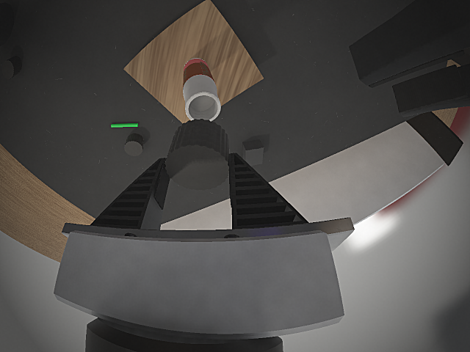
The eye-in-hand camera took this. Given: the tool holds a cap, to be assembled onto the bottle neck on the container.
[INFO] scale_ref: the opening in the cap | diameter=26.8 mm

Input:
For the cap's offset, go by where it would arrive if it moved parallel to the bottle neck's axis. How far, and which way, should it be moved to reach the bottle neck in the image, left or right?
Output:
4.9 mm right
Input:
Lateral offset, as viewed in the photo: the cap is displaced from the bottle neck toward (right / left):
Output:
Left
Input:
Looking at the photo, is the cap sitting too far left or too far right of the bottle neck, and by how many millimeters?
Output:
Too far left, 4.9 mm
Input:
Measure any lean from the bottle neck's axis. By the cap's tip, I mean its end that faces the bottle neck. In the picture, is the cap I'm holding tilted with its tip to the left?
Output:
No
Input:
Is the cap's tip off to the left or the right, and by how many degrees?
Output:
The right, 11°
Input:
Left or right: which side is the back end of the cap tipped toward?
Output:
Left
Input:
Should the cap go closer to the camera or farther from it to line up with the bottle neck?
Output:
Closer
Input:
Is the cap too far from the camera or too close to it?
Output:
Too far from the camera, by 3.5 mm.
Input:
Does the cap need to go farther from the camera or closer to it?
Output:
Closer to the camera, by 3.5 mm.
